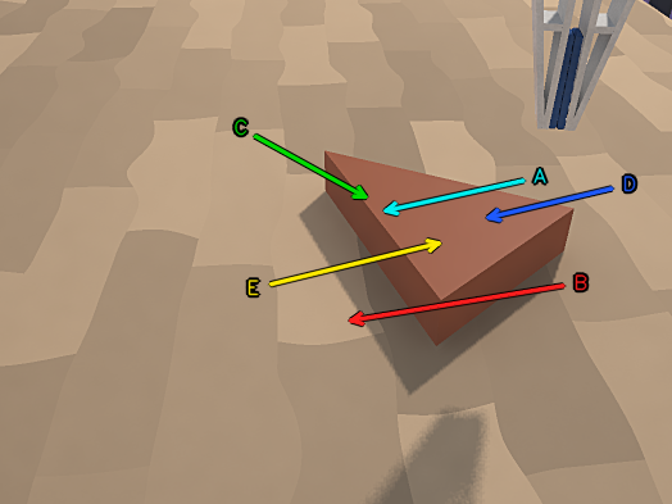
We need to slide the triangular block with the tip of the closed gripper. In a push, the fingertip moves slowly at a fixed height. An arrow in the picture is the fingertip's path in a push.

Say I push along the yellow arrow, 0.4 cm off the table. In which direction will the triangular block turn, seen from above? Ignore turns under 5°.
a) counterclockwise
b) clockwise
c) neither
c
